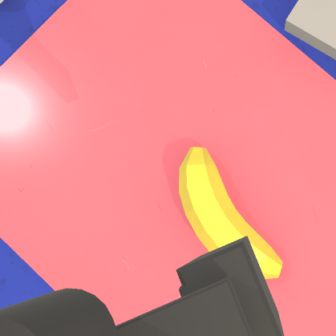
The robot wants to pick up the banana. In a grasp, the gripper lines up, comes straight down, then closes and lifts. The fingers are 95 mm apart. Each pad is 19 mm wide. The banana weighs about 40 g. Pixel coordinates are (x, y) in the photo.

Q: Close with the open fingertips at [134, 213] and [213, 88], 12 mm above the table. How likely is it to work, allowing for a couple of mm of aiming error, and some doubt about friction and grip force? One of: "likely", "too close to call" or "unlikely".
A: unlikely
